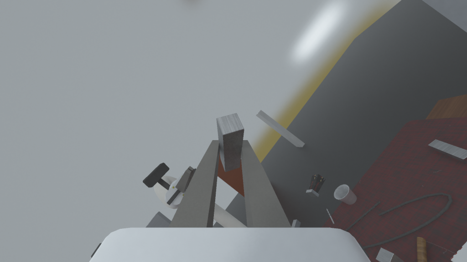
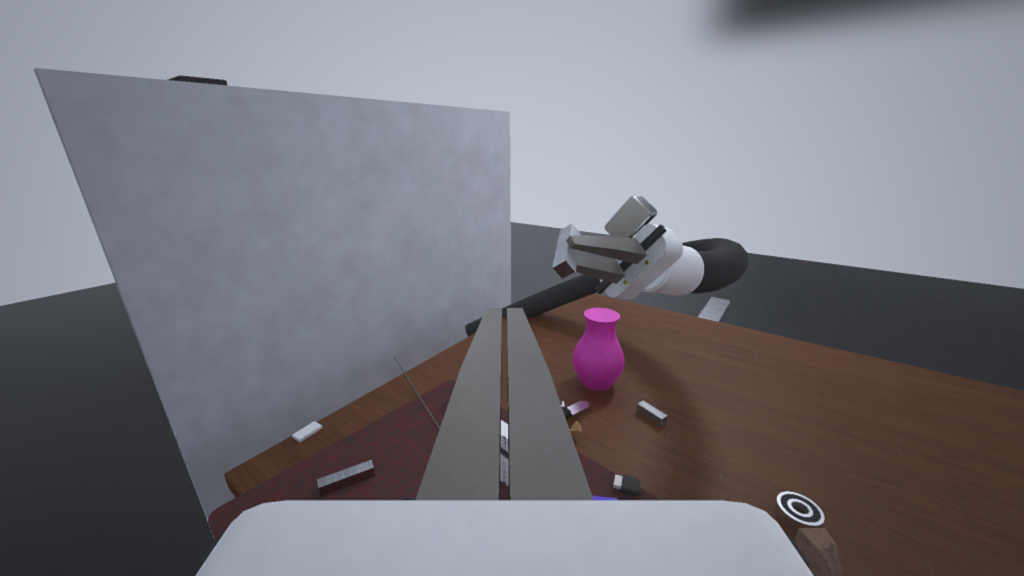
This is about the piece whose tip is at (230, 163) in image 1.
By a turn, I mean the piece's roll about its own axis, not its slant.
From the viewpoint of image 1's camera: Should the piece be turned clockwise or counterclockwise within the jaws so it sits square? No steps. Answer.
Clockwise
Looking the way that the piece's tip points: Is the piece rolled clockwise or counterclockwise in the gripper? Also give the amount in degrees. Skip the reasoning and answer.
19 degrees counterclockwise
